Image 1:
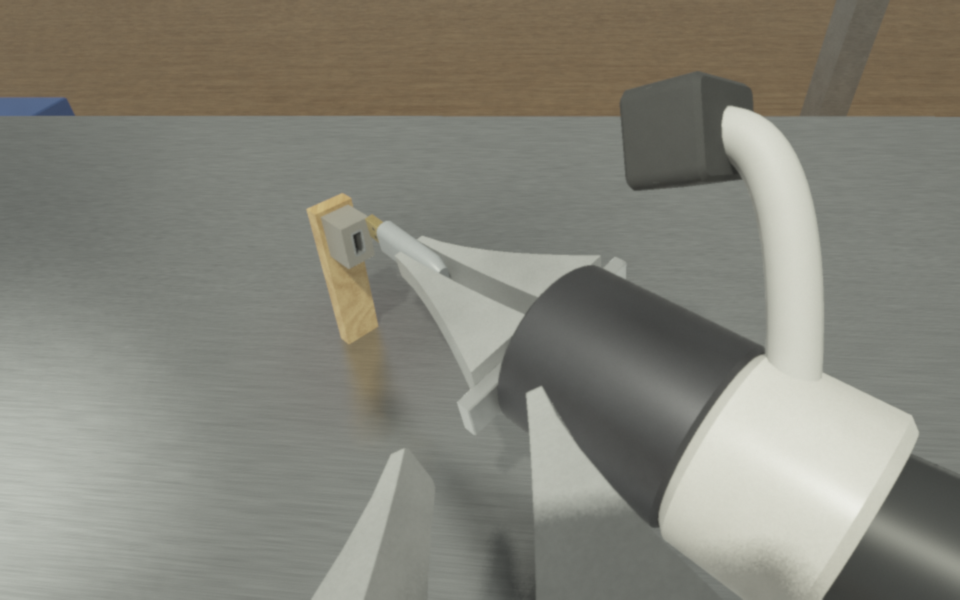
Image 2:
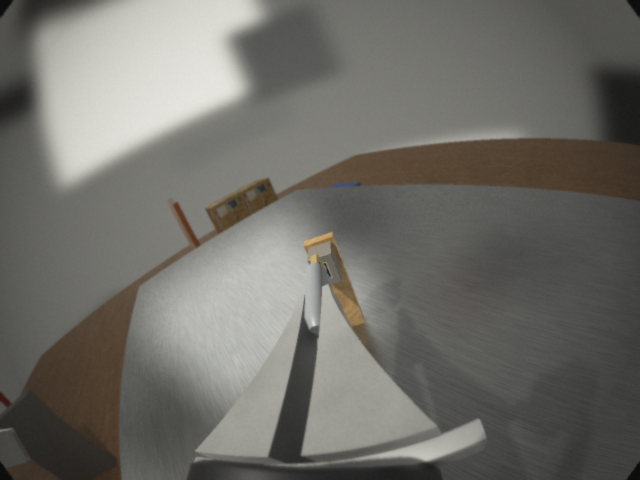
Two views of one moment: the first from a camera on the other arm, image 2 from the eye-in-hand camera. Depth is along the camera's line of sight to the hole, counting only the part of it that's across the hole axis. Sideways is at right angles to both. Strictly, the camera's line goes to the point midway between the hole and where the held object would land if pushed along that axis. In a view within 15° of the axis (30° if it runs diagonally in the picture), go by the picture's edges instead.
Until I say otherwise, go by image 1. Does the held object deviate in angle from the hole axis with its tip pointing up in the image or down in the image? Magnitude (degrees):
4° up
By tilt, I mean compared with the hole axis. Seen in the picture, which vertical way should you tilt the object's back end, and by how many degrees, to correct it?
Up, 4°
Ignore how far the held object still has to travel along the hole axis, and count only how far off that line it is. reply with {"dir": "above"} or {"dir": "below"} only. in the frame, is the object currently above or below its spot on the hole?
{"dir": "above"}
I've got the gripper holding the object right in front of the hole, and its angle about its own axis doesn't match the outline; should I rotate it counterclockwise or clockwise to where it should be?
Rotate it 9° clockwise.
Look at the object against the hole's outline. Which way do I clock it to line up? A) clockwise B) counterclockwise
A
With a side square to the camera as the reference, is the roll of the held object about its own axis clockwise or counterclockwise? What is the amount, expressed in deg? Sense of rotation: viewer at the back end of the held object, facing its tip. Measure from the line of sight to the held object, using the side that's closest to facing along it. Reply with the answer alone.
27° clockwise
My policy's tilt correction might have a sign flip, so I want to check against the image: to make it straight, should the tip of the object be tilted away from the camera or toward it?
The tip should be tilted away from the camera.
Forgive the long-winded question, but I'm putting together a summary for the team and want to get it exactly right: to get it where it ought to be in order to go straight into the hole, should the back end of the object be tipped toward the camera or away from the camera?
Toward
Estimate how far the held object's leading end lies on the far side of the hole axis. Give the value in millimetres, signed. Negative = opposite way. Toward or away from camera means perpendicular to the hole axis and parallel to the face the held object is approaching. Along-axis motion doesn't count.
-11.5
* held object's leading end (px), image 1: x=371, y=225
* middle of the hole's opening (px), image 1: x=358, y=243
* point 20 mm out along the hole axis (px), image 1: x=381, y=258
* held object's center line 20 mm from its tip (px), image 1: x=396, y=244
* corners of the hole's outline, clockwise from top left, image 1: x=352, y=234, x=360, y=230, x=364, y=251, x=356, y=255
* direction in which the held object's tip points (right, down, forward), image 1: [-0.70, -0.51, 0.50]
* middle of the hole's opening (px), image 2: x=325, y=271
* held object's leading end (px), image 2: x=318, y=262
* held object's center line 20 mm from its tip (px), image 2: x=319, y=284
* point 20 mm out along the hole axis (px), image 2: x=325, y=289
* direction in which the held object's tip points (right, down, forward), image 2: [-0.02, -0.52, 0.86]
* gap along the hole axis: 13.5 mm
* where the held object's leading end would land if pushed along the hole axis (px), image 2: x=318, y=251
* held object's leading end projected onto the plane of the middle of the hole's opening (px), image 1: x=355, y=215
